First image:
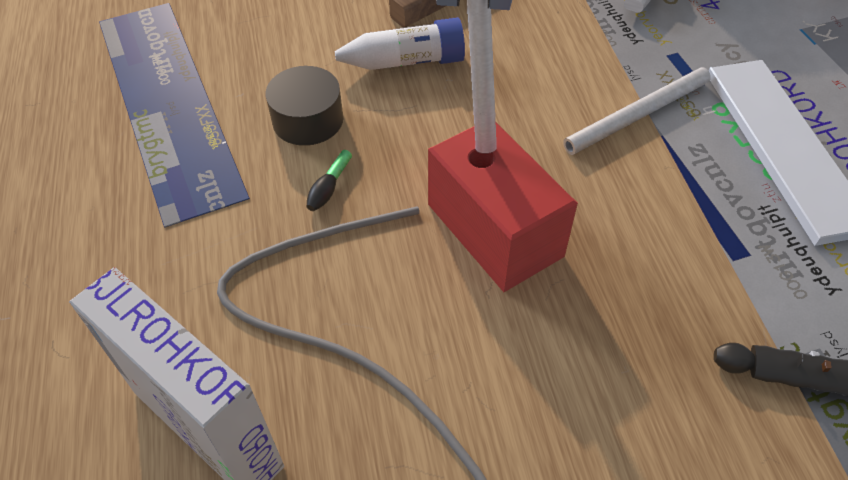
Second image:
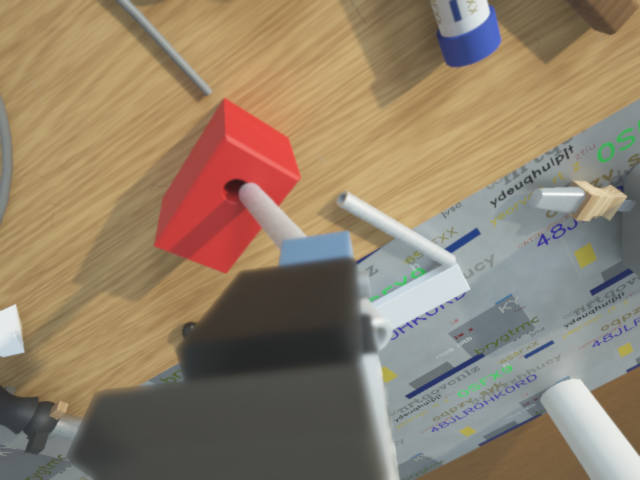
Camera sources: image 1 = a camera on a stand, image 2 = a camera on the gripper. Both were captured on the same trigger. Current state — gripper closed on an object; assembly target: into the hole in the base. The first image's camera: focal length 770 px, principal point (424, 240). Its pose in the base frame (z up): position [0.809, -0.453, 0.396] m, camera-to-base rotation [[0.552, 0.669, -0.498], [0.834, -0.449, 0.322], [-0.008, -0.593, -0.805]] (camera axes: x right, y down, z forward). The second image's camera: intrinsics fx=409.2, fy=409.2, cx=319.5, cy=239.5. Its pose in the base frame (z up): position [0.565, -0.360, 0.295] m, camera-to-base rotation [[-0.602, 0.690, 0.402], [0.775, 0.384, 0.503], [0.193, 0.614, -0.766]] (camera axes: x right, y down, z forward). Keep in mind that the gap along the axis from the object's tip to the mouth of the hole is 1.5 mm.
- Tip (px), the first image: (486, 147)
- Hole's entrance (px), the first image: (481, 157)
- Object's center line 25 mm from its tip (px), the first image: (483, 94)
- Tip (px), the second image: (249, 193)
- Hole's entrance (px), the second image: (237, 191)
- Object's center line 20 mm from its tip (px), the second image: (266, 212)
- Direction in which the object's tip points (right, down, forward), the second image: [-0.43, -0.42, 0.80]
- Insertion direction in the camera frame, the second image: [-0.19, -0.61, 0.77]
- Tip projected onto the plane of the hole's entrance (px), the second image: (249, 191)
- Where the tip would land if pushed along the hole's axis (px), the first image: (485, 150)

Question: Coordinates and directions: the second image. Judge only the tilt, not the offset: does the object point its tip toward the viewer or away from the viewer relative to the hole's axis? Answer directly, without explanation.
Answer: Away

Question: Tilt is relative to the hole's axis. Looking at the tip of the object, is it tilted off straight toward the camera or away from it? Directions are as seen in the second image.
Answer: Away

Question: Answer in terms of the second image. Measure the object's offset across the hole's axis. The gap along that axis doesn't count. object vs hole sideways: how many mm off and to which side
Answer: 4.9 mm, right

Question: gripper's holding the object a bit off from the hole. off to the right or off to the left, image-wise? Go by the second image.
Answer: to the right

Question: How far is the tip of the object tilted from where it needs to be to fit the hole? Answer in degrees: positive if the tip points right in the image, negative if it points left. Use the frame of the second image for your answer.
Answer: -14°
